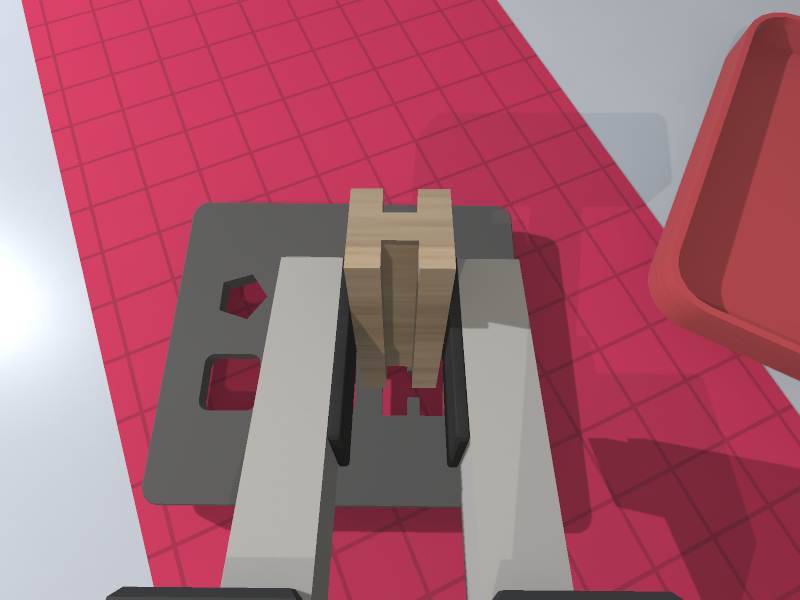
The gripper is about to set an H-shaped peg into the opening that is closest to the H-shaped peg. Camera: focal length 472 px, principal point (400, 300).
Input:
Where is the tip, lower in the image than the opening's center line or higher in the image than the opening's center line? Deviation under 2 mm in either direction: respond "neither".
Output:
neither
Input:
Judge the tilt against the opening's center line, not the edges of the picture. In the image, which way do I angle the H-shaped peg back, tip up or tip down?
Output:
Tip up
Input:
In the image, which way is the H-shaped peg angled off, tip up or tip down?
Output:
Tip down
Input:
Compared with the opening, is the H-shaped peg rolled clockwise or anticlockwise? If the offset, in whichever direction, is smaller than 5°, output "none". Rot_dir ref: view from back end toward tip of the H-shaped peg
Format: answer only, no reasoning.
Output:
none
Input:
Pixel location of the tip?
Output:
(399, 354)
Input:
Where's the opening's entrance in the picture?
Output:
(413, 383)
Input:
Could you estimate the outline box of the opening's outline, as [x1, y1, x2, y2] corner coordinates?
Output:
[381, 352, 445, 415]
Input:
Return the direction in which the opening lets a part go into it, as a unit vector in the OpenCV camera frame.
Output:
[-0.01, 0.36, 0.93]
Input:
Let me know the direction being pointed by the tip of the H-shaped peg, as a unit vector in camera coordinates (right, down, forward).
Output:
[0.00, 0.55, 0.84]
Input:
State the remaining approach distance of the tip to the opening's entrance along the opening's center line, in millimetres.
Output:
Unclear from nearly end-on: about 22 to 38 mm. A look from the side would settle it.
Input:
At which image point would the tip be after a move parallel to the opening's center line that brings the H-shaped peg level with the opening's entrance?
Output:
(398, 382)
